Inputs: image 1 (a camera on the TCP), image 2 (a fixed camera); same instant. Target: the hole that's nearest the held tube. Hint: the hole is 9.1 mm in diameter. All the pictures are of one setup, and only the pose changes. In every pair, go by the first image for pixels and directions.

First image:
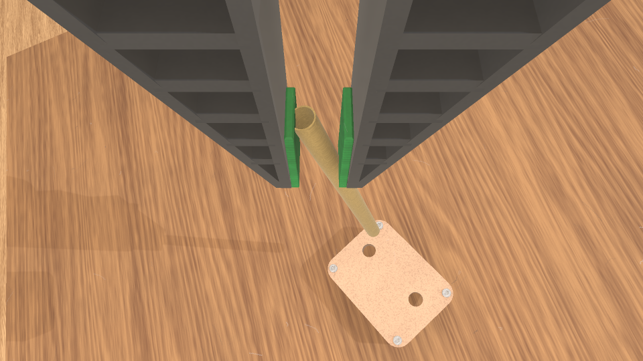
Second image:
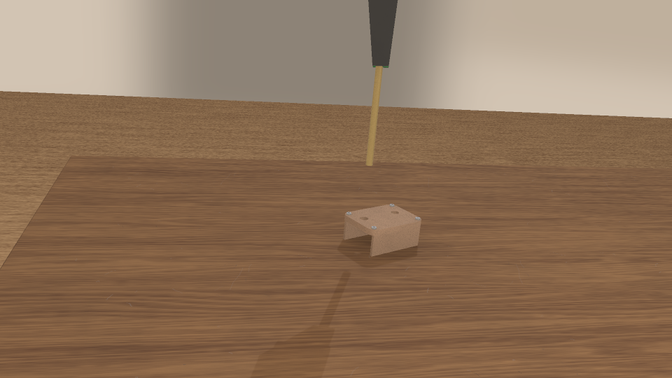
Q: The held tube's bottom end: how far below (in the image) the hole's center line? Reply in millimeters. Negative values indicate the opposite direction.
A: -0.7

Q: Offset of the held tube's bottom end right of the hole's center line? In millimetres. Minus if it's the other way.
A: +7.9

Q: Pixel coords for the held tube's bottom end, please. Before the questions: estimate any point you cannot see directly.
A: x=373, y=230

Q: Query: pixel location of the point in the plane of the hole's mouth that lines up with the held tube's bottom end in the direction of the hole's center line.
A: x=380, y=249

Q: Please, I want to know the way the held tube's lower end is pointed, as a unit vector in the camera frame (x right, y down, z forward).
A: [0.25, 0.32, 0.91]

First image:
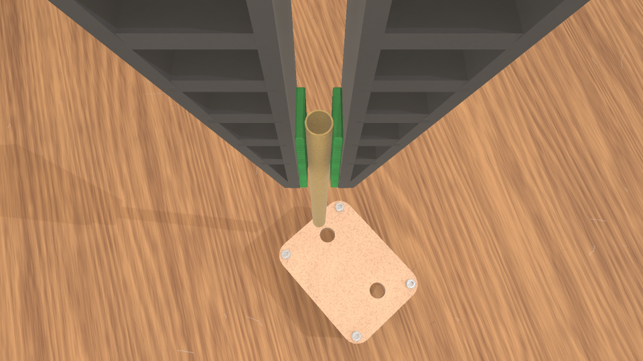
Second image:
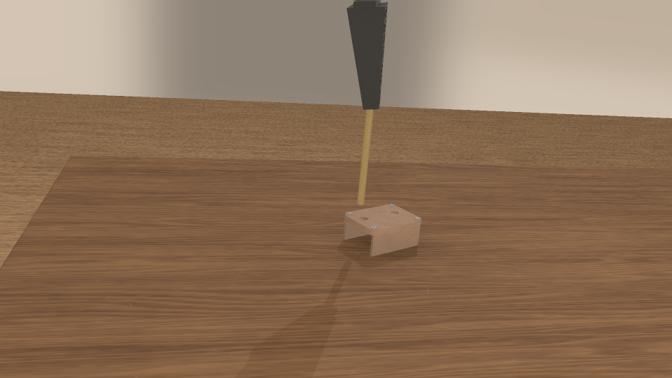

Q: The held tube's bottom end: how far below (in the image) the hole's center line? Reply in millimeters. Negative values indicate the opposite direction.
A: -5.2

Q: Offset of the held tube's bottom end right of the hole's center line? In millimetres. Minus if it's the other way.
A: -5.0

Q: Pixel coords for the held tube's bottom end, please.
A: x=319, y=220

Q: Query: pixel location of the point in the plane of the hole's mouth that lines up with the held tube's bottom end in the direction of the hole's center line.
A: x=319, y=226

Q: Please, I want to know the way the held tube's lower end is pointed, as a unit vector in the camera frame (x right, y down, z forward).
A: [0.00, 0.27, 0.96]

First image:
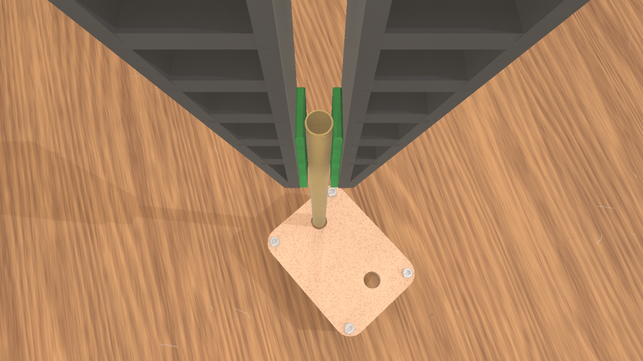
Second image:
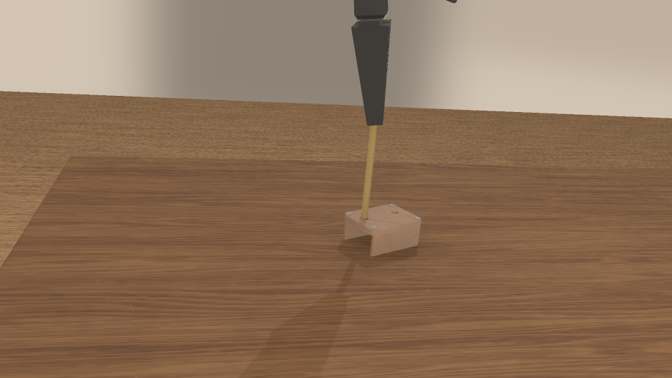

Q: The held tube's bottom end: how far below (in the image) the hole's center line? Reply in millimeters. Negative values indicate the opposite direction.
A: 0.0

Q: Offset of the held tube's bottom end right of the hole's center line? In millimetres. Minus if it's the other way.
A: 0.0

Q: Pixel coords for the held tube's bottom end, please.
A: x=319, y=220

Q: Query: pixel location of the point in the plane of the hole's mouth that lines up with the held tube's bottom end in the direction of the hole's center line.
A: x=319, y=221

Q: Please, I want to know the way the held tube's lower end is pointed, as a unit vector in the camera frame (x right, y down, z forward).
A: [0.00, 0.27, 0.96]

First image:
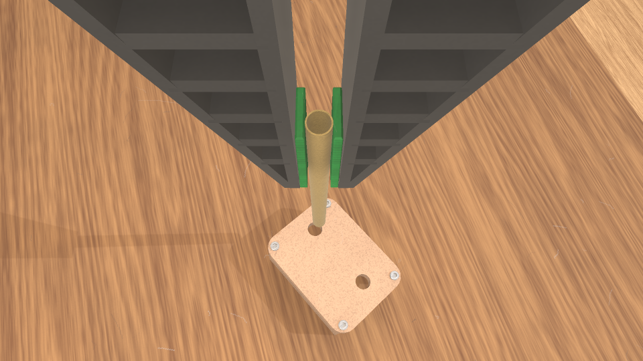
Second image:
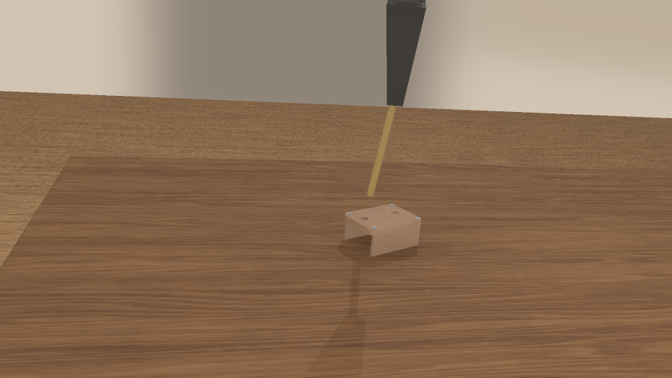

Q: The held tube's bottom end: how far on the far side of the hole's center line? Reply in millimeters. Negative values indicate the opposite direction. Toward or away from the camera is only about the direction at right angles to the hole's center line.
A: -3.5

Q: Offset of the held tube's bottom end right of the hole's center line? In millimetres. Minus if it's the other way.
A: +1.1

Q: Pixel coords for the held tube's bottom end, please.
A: x=319, y=220

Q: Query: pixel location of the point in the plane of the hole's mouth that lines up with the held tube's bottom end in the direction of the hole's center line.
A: x=315, y=234

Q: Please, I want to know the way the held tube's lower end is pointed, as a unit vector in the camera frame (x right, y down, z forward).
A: [0.00, 0.27, 0.96]
